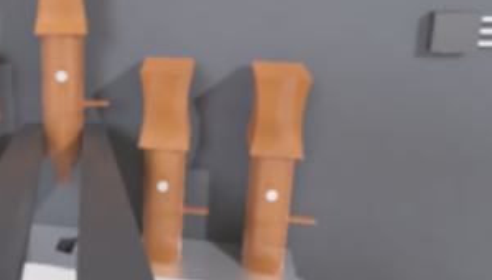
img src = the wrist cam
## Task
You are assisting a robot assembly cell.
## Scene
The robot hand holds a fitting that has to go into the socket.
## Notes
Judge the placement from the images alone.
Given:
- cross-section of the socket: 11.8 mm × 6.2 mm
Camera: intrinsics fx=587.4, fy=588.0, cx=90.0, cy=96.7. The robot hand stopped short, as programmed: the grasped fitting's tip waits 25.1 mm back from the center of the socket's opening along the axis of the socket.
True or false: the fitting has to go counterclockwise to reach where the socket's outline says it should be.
False.
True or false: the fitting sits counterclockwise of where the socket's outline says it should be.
True.
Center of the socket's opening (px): (66, 245)
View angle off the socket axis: 59.6°
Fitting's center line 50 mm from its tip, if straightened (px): (62, 29)
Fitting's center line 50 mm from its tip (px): (62, 29)
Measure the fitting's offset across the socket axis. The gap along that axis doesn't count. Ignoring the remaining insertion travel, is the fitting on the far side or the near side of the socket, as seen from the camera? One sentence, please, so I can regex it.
It is on the near side.
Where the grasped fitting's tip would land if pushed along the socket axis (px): (65, 247)
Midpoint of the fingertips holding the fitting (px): (64, 132)
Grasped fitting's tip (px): (64, 180)
